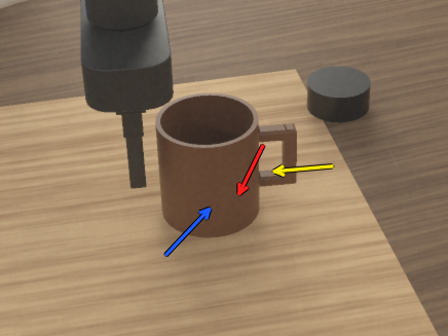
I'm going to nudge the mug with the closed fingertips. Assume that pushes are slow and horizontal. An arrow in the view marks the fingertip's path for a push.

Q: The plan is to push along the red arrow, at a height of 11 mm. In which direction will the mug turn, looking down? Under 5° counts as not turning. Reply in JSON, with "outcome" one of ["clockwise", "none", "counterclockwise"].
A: {"outcome": "clockwise"}

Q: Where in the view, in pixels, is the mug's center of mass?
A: (217, 170)

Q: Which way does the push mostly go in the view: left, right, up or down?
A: down
